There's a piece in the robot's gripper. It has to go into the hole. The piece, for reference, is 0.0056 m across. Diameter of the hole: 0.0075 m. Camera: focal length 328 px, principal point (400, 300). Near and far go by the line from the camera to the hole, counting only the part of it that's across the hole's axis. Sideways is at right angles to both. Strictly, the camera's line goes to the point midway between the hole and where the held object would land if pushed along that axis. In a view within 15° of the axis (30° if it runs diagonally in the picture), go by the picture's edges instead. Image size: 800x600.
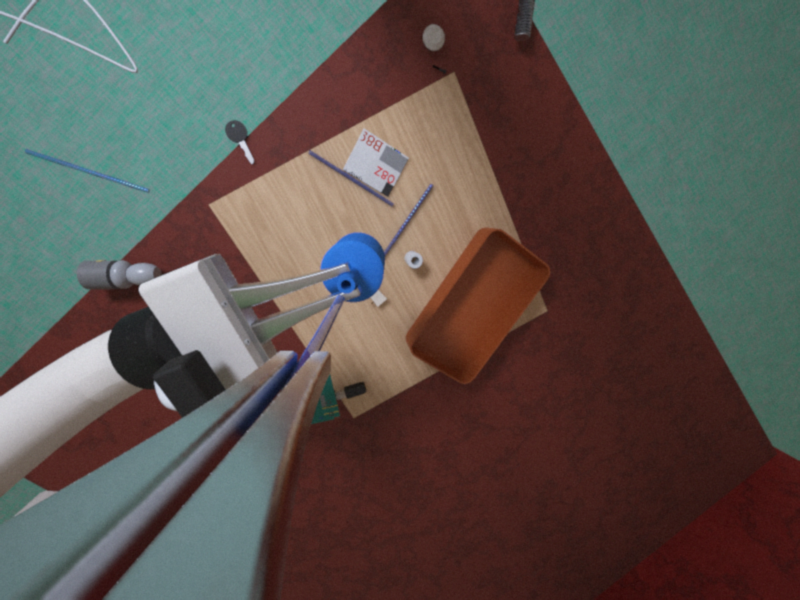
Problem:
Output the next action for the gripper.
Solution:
Tilt the piece's back end 3° away from the camera, pivoting on its tip. Move the piece 0.001 m left and 0.001 m toward the camera. Then guide it straight in.
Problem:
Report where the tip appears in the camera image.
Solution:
(340, 298)
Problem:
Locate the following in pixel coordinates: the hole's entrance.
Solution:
(345, 285)
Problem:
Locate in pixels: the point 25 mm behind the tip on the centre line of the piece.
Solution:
(334, 310)
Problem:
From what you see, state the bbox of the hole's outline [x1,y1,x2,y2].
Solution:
[340, 280, 351, 290]
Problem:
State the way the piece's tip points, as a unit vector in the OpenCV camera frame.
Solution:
[-0.03, -0.28, 0.96]
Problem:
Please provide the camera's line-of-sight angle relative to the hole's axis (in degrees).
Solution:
18
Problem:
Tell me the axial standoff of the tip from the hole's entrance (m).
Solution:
0.027
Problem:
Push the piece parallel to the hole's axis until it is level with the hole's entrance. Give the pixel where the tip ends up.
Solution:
(346, 287)
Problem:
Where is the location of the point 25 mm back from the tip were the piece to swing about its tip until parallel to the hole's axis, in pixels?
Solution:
(333, 312)
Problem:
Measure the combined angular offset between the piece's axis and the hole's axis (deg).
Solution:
3
